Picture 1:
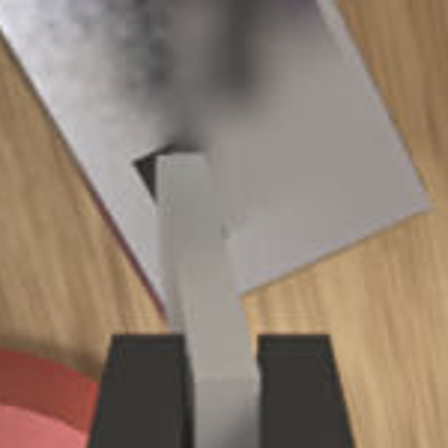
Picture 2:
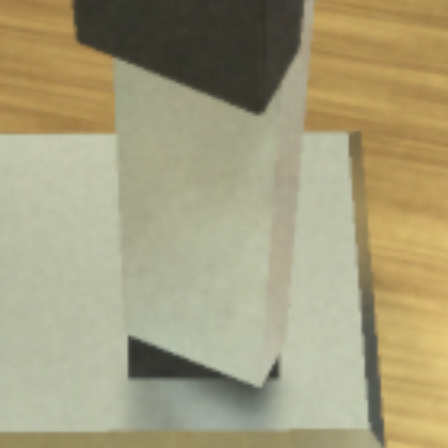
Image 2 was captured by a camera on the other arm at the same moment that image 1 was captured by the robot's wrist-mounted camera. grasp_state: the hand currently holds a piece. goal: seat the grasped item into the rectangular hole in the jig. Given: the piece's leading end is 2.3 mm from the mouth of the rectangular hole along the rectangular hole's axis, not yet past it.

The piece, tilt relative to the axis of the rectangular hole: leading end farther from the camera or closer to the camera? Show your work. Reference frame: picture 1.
If it were straight, the piece would be seen about 24° from end-on
It's seen about 22° from end-on
Its back end leans 24 - 22 = 2° closer to the camera, so its leading end points farther from the camera
Final answer: farther
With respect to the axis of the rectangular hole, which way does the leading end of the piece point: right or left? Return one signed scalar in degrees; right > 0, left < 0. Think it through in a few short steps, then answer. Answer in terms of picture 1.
Leading end at (180, 208)
30 mm back along its center line: (204, 332)
If it were straight, that would be at (185, 342)
The difference has a component of 20.0 px right
At about 10.96 px/mm, that's 20.0 / 10.96 = 1.8 mm
Its back end leans asin(1.8 / 30) = 3° that way, so its leading end points left
Final answer: -3
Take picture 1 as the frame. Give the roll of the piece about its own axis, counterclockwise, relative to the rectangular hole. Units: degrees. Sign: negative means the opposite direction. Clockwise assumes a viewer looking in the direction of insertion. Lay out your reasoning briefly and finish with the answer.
Across its leading end, its midline runs from (157, 209) to (203, 207)
Matched to the rectangular hole, that would run from (159, 219) to (201, 198)
So it's rolled about 27° clockwise
Final answer: -27
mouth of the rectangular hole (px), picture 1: (179, 199)
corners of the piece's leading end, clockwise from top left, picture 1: (156, 155), (203, 153), (204, 260), (158, 262)
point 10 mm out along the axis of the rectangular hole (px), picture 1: (181, 238)
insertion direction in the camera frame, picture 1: [-0.04, -0.44, 0.90]
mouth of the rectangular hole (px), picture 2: (203, 351)
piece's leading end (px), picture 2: (204, 337)
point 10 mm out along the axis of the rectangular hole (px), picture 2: (205, 288)
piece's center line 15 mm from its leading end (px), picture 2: (207, 225)
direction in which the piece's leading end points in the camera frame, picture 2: [-0.01, 0.56, 0.83]
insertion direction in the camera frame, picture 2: [-0.02, 0.50, 0.86]
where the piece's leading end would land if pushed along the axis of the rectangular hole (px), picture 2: (204, 351)
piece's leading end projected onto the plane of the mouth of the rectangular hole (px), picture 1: (180, 200)
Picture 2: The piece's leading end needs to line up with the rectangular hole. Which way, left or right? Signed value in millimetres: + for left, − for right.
0.1
